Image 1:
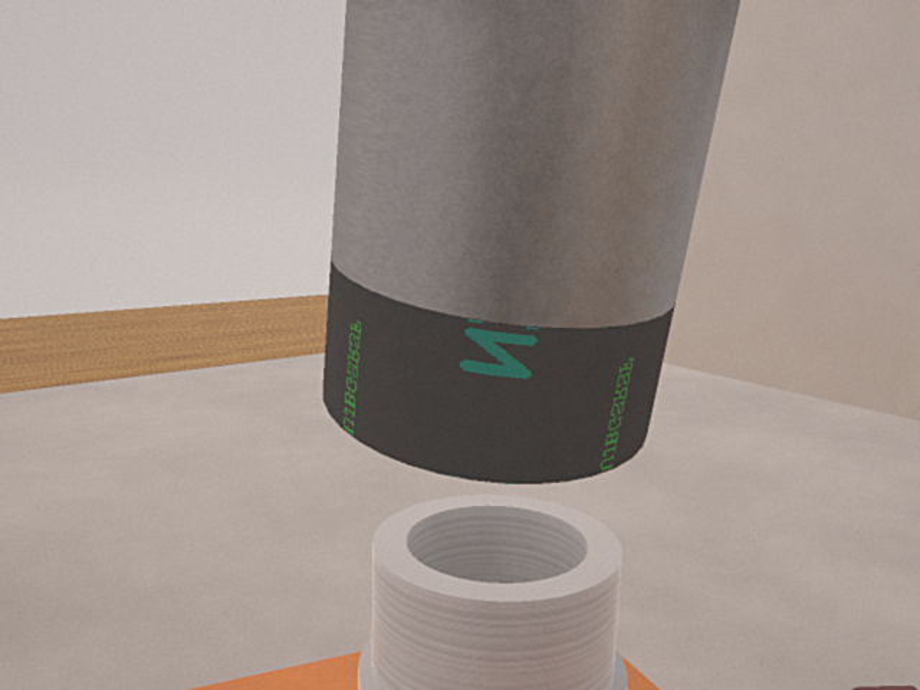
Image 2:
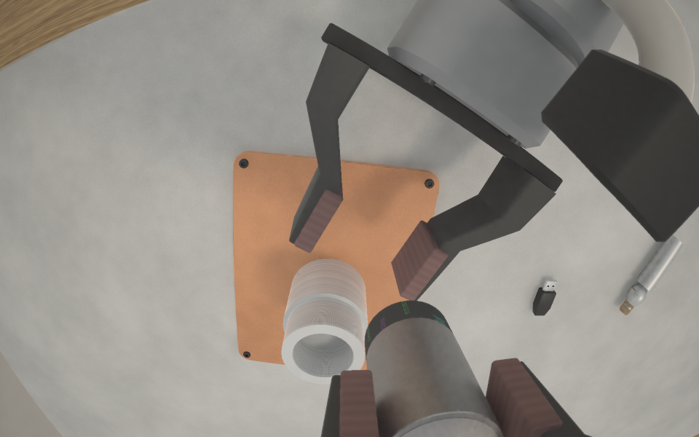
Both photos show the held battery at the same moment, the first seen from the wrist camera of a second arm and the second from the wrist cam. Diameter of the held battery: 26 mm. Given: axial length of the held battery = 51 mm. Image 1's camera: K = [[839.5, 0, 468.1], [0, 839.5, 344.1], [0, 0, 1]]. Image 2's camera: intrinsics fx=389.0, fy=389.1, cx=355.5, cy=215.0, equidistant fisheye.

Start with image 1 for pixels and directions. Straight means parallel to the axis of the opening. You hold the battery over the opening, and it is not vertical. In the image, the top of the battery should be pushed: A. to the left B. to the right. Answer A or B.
A
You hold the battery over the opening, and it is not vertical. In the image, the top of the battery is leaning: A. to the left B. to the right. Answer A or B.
B
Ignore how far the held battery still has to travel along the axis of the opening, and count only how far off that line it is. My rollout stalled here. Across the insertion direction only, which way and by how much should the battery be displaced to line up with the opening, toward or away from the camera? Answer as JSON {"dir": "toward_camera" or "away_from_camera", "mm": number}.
{"dir": "away_from_camera", "mm": 49}
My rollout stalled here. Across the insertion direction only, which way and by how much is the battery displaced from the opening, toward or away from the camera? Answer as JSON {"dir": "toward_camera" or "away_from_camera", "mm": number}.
{"dir": "toward_camera", "mm": 49}
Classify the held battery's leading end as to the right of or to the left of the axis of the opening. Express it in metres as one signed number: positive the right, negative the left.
-0.002
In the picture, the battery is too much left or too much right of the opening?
Too much left
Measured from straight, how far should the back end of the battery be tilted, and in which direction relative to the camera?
9°, away from the camera
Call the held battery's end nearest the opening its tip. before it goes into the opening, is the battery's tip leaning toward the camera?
no
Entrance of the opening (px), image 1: [496, 540]
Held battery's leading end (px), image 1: [484, 404]
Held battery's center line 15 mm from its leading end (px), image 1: [509, 222]
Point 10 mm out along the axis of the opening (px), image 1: [499, 475]
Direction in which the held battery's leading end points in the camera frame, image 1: [-0.12, 0.93, 0.35]
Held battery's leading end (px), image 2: [407, 338]
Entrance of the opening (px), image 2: [322, 356]
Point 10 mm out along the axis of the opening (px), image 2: [321, 373]
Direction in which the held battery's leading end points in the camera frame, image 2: [-0.03, -0.21, 0.98]
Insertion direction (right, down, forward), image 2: [-0.01, -0.39, 0.92]
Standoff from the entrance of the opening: 0.034 m
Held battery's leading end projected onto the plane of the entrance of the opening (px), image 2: [396, 279]
